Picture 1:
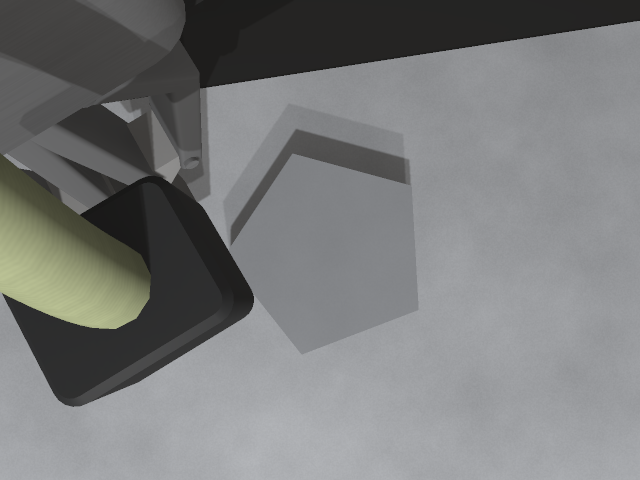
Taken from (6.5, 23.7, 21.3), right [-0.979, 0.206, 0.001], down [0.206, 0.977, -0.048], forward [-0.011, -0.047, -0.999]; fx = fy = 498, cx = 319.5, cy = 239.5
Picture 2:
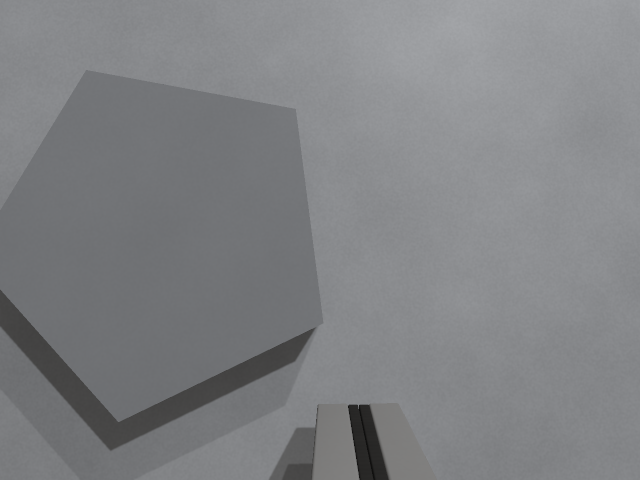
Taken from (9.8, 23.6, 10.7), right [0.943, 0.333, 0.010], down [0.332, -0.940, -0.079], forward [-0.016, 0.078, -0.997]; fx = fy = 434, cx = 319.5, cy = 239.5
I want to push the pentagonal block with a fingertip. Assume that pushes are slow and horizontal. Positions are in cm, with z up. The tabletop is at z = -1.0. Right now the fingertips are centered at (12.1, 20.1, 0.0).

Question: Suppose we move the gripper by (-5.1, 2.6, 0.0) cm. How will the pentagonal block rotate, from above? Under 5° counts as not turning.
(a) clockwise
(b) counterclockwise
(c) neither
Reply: c

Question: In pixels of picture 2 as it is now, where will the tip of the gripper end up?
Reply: (196, 268)
